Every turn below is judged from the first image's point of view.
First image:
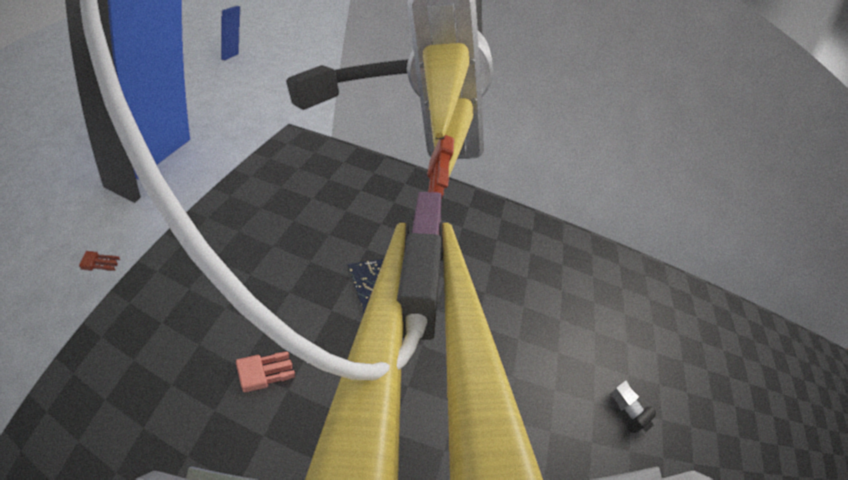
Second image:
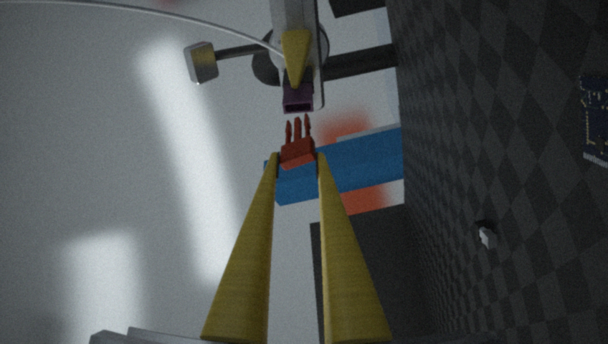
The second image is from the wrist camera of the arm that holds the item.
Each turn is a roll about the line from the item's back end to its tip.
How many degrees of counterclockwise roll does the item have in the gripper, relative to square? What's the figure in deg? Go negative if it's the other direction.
-27

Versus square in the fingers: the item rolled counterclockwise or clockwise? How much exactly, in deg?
clockwise, 27°

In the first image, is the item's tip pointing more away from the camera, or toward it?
toward
